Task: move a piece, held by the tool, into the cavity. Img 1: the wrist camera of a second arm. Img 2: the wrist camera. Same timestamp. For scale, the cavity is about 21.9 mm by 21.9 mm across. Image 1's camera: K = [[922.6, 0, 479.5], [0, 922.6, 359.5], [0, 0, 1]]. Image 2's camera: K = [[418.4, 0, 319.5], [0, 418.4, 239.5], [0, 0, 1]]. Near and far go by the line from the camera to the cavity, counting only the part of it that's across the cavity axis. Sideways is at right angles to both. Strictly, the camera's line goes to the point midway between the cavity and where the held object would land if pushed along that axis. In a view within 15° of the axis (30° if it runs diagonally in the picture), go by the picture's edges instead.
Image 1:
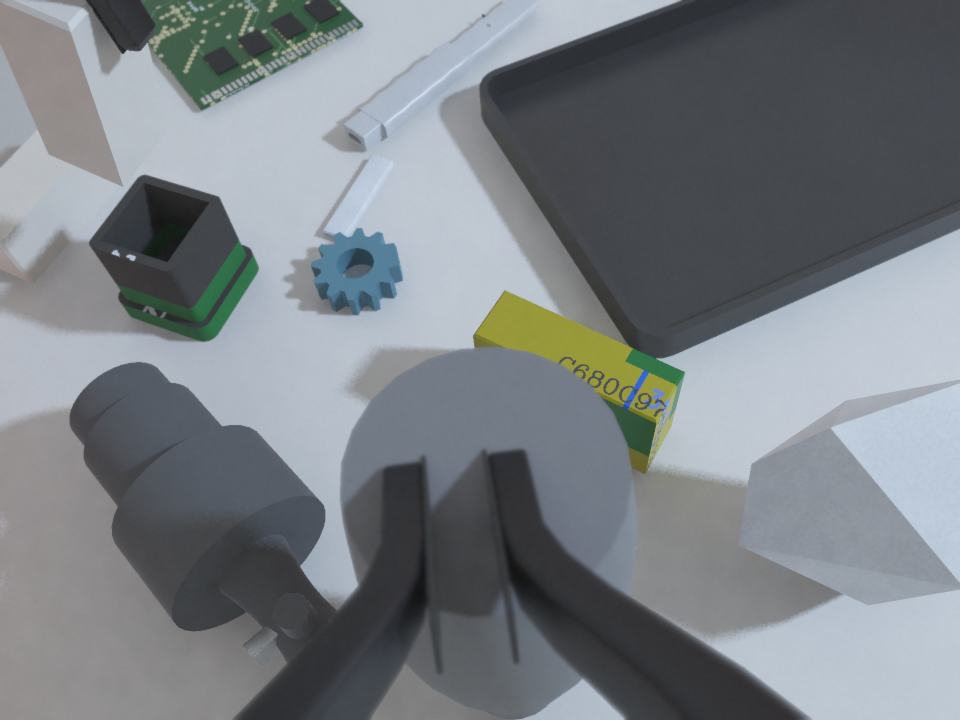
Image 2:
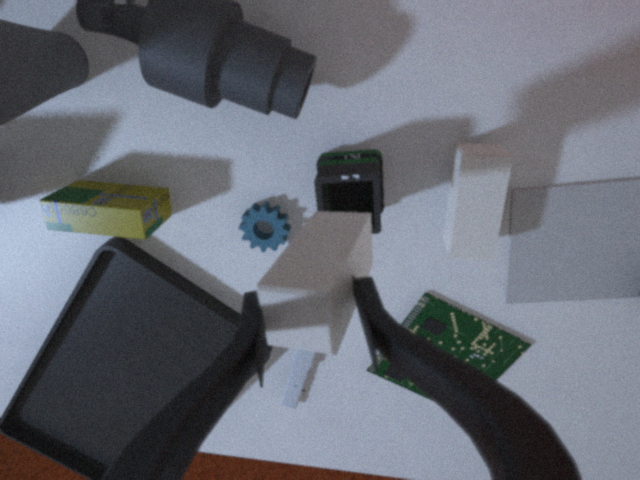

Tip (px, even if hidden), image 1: (110, 144)
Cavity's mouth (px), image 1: (155, 221)
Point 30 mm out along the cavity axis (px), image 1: (111, 143)
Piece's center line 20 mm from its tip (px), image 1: (91, 86)
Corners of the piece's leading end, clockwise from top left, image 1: (98, 104), (164, 132), (123, 185), (55, 155)
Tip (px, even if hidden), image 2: (345, 236)
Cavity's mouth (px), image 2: (348, 206)
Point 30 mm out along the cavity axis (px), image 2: (344, 236)
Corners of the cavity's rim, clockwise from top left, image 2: (320, 183), (372, 180), (375, 228), (325, 230)
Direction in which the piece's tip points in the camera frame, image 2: [0.31, -0.45, 0.84]
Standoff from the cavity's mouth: 29.8 mm
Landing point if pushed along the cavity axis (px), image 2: (348, 206)
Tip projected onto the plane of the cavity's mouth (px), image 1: (154, 221)

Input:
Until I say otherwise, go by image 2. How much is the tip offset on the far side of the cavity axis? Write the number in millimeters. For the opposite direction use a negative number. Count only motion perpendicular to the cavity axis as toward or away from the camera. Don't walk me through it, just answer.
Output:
0.0

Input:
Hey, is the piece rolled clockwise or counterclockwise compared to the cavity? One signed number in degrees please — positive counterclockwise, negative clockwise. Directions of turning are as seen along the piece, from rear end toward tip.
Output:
0

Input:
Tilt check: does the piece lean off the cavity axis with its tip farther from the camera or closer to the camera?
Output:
Closer

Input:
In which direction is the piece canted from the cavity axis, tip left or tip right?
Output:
Right

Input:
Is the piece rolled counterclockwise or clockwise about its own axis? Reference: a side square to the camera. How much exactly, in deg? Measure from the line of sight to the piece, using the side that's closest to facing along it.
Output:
30° counterclockwise
